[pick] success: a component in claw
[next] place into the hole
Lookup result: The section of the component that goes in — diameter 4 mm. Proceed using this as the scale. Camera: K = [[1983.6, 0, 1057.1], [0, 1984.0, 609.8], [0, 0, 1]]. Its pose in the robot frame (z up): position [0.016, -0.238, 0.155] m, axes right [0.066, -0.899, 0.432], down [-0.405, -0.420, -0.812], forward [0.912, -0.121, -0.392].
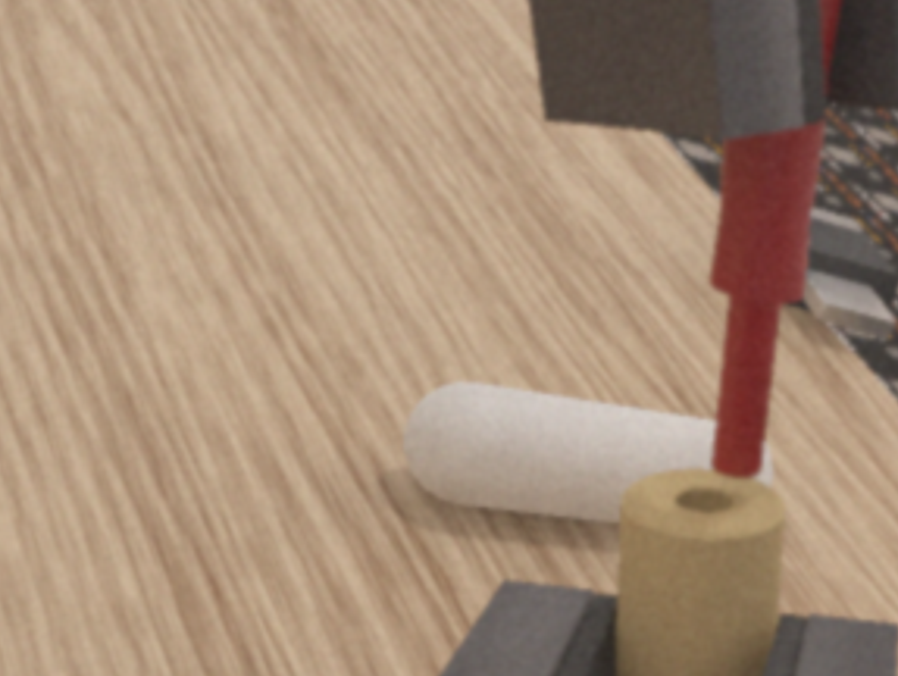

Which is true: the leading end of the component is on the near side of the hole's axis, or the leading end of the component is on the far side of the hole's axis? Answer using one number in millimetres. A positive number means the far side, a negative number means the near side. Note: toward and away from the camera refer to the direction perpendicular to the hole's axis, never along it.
1.4

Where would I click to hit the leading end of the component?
(736, 469)

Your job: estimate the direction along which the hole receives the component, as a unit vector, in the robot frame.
[0.04, -0.32, -0.95]

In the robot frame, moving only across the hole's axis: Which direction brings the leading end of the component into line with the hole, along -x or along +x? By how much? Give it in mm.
1.8 mm -x

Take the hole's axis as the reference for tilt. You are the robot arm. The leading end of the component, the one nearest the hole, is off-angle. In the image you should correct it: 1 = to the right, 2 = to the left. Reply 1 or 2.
1

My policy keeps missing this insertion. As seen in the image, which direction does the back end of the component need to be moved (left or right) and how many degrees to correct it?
Left, 3 degrees

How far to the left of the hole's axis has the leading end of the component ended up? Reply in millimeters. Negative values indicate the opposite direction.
-2.3

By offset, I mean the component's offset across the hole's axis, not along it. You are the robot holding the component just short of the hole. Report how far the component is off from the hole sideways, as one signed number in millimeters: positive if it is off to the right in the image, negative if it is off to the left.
+2.3 mm

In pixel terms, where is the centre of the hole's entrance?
(704, 499)

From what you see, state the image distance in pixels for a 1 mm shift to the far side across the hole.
5.3

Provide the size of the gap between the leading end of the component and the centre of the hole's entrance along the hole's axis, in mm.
2.1

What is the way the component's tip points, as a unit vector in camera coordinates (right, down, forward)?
[-0.17, 0.89, 0.43]

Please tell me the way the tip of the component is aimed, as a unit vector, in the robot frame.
[0.02, -0.27, -0.96]

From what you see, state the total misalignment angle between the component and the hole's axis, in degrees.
3
